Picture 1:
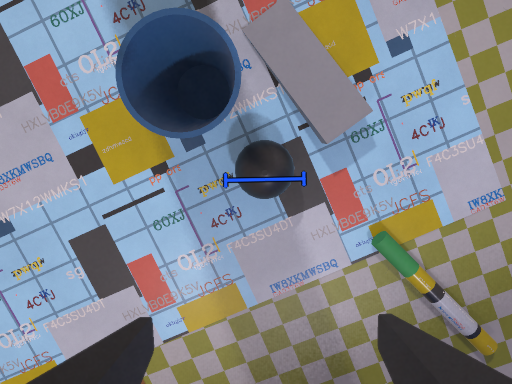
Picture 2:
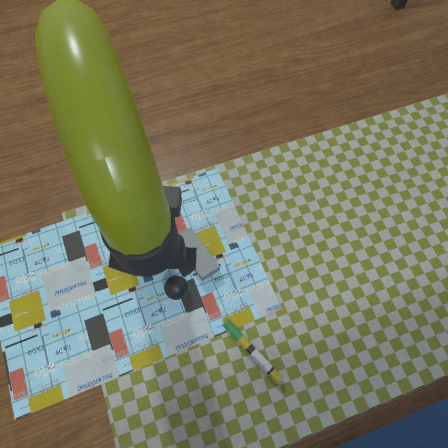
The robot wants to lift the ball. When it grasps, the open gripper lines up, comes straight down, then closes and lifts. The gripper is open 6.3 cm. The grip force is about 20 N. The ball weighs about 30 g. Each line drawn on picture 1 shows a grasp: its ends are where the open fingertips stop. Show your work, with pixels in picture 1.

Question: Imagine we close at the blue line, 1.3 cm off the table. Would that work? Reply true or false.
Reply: Open fingertips: [225, 180] and [303, 178]
Way in: clear.
The fingers overlap it by 3.2 cm from their tips.
Width at the pads: 4.5 cm
Once gripped, the pads press on it about 10° from head-on.
Weight: about 30 g
Center of mass: [264, 169], 0.9 cm horizontally from the middle of where it's gripped
The pads can hold that.
Answer: true
